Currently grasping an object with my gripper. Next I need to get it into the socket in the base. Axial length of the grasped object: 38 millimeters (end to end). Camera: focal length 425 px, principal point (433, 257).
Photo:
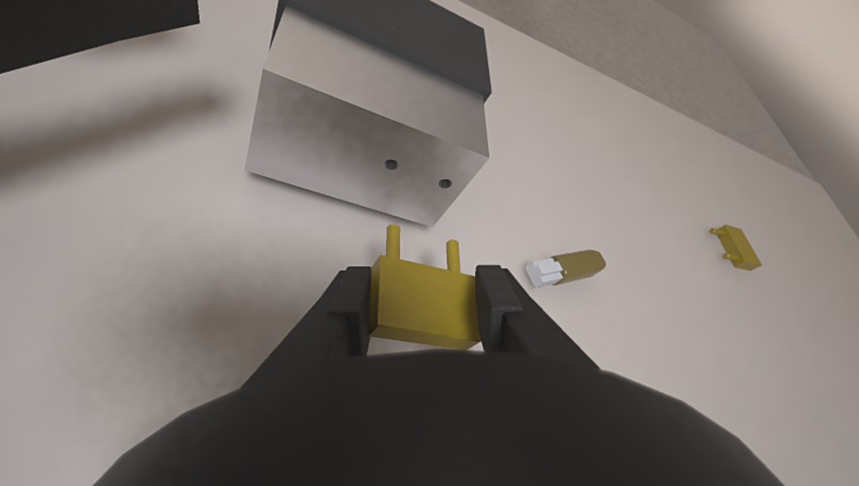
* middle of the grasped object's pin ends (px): (423, 234)
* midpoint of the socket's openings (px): (418, 174)
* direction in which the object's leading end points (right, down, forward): [-0.03, -0.86, 0.51]
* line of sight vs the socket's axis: 46°
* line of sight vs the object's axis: 56°
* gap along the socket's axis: 27.8 mm
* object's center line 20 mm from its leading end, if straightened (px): (423, 284)
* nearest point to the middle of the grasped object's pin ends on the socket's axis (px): (417, 232)
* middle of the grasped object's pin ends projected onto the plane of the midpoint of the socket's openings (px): (424, 176)
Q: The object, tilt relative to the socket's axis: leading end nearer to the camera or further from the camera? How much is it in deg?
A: 2° nearer
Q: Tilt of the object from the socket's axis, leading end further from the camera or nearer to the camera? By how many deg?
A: 2° nearer
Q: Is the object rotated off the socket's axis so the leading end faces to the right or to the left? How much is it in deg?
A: 1° left
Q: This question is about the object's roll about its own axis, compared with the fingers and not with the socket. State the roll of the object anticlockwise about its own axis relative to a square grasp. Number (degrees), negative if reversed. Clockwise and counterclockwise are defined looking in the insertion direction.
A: -26
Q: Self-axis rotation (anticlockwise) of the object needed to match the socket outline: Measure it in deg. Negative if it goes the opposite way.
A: 0
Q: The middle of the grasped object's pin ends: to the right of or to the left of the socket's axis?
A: right
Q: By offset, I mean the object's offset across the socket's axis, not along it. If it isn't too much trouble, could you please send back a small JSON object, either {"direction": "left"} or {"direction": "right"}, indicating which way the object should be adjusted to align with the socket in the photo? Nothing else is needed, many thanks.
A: {"direction": "left"}
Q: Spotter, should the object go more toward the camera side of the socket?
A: Yes
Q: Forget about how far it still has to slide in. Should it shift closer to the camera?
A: Yes
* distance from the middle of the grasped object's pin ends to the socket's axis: 2.5 mm
